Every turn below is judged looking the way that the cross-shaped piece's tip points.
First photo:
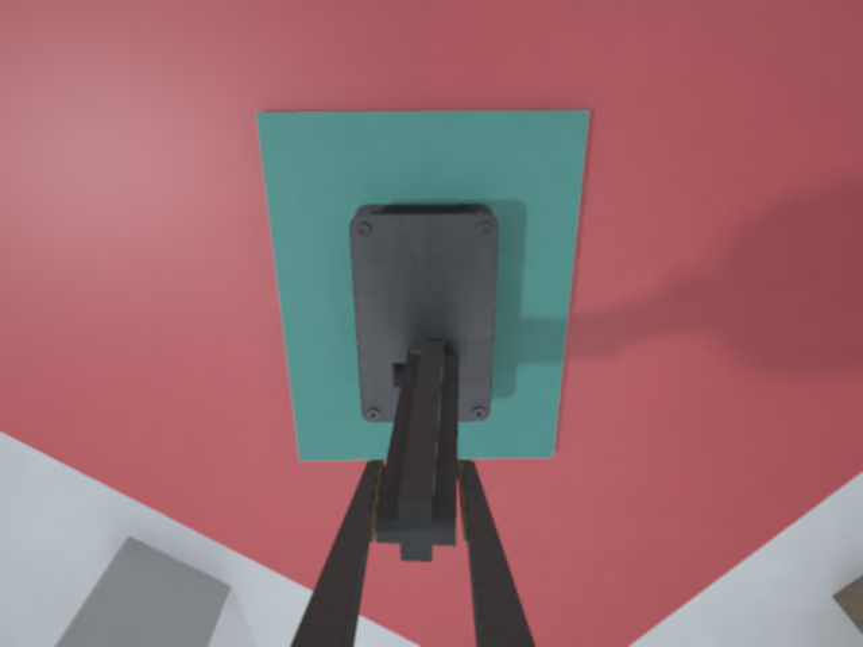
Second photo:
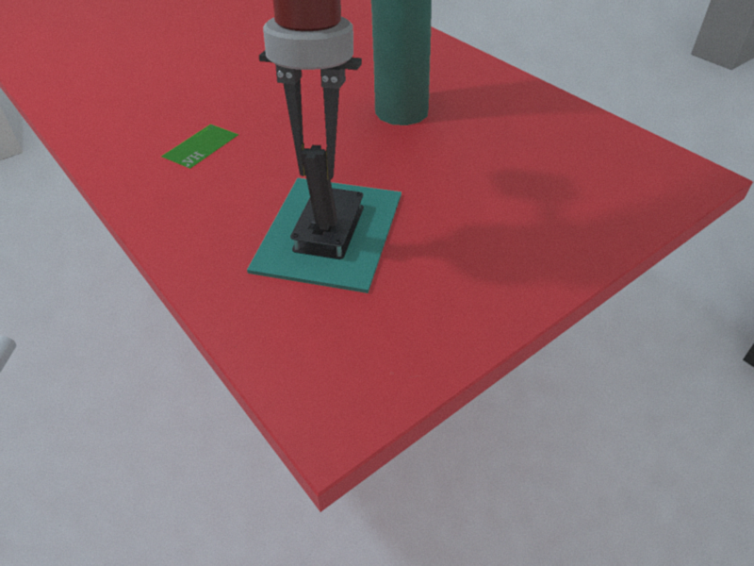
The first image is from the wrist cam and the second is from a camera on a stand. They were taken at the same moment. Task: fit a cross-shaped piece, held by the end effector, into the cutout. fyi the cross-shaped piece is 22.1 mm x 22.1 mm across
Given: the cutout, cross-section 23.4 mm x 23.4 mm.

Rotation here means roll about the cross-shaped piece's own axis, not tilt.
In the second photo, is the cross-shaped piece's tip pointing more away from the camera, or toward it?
away
